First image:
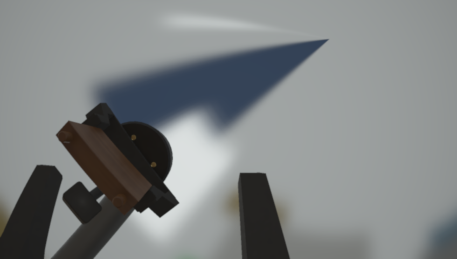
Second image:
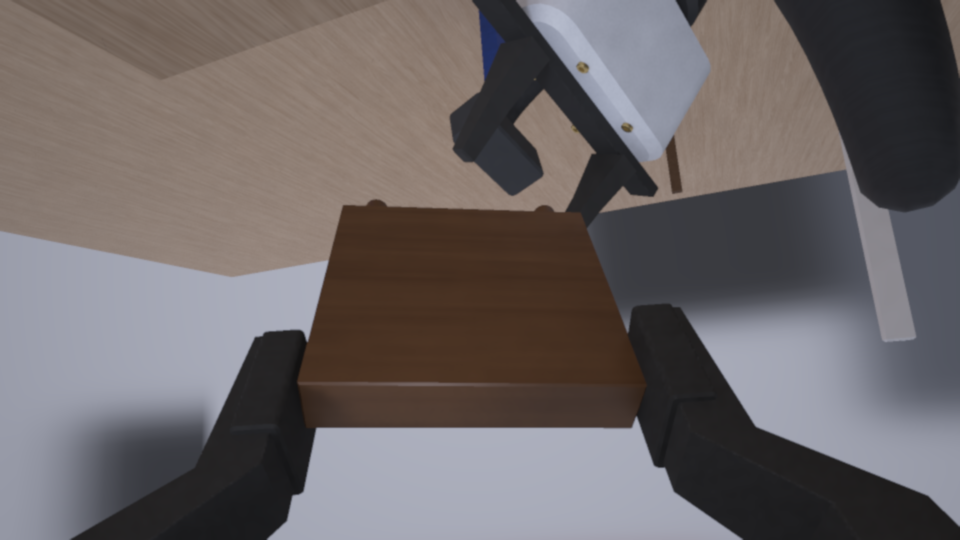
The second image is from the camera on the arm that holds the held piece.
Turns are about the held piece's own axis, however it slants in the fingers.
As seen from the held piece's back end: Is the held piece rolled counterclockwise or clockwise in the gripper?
clockwise

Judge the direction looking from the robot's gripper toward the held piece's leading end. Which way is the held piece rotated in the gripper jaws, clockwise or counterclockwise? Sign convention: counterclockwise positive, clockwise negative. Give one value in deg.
-7

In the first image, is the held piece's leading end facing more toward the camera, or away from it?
toward

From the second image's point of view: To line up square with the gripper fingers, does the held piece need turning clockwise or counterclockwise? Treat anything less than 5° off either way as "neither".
counterclockwise
